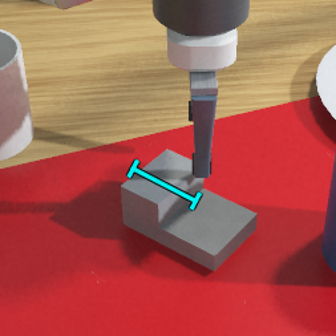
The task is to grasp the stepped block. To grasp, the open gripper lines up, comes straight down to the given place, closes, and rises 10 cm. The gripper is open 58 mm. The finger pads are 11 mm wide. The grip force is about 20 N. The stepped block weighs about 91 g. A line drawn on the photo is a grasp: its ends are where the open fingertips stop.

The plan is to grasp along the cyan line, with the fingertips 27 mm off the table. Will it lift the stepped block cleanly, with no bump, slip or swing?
Yes.
